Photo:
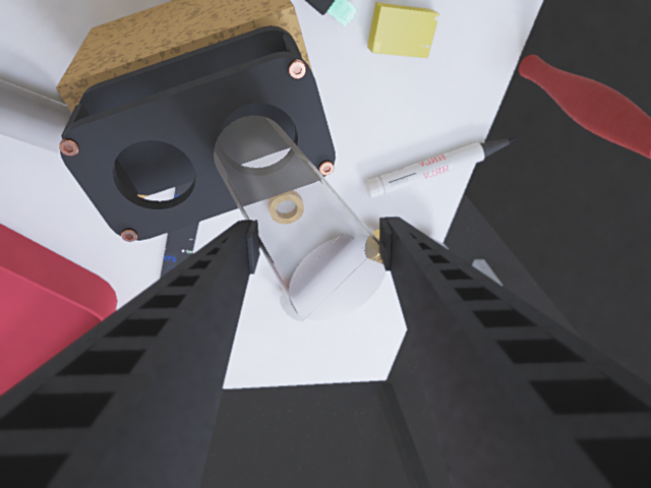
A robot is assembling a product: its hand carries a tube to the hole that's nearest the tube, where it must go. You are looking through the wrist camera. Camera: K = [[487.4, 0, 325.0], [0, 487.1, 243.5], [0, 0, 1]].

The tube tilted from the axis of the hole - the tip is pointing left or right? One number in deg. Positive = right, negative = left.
-12
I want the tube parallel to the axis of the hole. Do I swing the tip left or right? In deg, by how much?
12° right
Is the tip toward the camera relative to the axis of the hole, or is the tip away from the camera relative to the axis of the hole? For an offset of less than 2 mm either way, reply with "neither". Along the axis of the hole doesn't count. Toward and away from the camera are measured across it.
neither
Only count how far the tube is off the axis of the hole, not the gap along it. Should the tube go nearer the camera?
Yes
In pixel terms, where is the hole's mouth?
(259, 141)
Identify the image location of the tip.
(250, 150)
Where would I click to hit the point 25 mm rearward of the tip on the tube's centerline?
(272, 182)
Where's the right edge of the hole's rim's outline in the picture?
(297, 133)
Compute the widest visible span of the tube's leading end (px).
68
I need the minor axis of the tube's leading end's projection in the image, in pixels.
60
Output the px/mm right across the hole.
2.6
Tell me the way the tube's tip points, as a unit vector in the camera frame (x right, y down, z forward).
[-0.41, -0.56, 0.72]
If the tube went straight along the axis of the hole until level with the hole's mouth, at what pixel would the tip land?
(249, 146)
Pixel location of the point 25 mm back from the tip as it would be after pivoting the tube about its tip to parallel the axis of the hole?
(257, 184)
